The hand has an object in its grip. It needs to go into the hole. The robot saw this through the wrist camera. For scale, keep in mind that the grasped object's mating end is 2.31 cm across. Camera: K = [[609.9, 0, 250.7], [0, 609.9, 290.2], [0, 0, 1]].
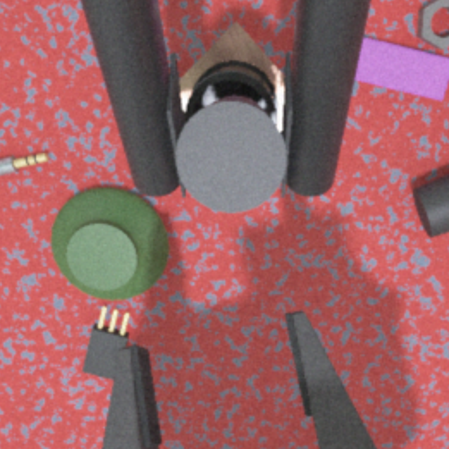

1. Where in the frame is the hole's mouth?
(230,120)
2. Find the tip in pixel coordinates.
(235,134)
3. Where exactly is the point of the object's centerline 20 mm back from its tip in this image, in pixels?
(233,145)
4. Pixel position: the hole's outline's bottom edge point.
(231,159)
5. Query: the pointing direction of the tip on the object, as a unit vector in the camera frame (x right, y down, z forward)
[0.00, -0.37, 0.93]
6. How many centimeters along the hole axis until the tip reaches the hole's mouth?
Can't tell exactly from nearly end-on: about 0.5 to 2.6 cm. A side view would help.
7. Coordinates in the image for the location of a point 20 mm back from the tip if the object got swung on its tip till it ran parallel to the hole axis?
(233,145)
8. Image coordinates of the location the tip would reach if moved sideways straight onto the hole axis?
(228,129)
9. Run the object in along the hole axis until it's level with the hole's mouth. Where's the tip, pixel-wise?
(237,125)
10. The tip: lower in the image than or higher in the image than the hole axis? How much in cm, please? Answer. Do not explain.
0.2 cm lower
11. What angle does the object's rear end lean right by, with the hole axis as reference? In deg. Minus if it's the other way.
0
